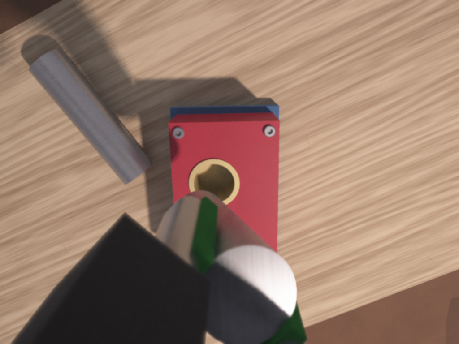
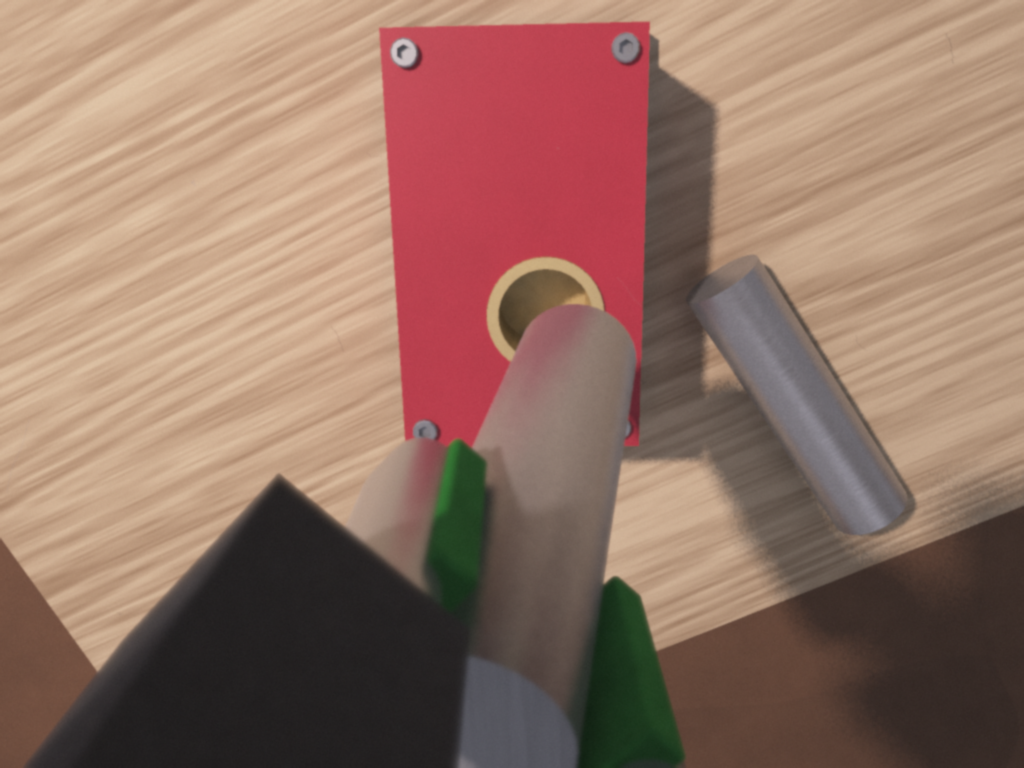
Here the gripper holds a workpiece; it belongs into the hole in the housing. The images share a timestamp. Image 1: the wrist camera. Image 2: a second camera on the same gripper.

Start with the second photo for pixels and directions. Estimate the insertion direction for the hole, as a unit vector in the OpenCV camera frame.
[0.00, -0.29, 0.96]
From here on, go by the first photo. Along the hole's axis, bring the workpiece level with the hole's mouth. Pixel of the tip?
(206, 184)
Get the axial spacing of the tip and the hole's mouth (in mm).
43.2 mm
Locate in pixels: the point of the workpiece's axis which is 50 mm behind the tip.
(218, 246)
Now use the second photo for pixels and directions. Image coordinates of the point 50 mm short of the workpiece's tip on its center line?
(531, 512)
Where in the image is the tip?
(576, 358)
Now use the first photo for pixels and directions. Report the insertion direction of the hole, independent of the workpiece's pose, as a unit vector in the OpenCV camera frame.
[0.00, -0.29, 0.96]
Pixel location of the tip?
(200, 215)
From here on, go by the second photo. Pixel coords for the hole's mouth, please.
(545, 316)
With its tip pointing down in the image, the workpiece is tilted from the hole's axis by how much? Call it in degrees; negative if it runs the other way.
-11
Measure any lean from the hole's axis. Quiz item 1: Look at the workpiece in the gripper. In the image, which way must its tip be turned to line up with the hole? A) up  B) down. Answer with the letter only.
B
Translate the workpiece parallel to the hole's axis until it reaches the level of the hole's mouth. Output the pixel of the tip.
(563, 313)
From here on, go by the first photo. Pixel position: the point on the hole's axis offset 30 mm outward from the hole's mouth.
(211, 203)
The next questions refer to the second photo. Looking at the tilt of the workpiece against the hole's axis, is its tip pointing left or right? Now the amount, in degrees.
right, 11°
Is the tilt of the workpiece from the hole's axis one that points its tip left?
no
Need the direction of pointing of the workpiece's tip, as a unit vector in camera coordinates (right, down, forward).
[0.20, -0.47, 0.86]
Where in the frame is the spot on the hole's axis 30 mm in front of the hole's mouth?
(550, 345)
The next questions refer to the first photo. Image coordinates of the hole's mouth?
(214, 183)
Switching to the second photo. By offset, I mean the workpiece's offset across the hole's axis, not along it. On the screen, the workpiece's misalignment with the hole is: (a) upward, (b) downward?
(a) upward
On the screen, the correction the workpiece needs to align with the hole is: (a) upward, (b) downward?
(b) downward
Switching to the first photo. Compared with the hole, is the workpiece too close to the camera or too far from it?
Too far
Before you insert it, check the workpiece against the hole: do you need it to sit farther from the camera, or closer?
Closer
